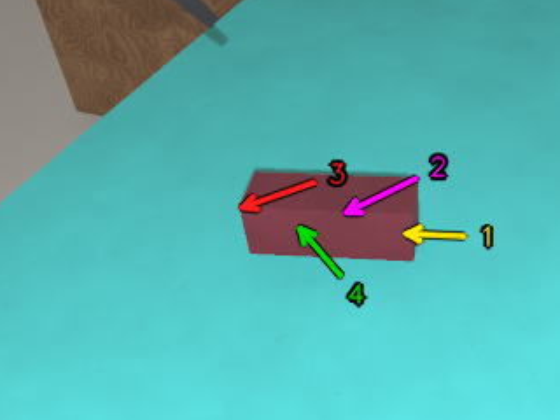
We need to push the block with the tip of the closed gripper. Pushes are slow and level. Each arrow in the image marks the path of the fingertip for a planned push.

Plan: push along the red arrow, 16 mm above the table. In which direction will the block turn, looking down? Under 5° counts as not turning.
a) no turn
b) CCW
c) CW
b

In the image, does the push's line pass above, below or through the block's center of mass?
Above it

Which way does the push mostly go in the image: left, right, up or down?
left

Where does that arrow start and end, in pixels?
From (314, 182) to (242, 207)
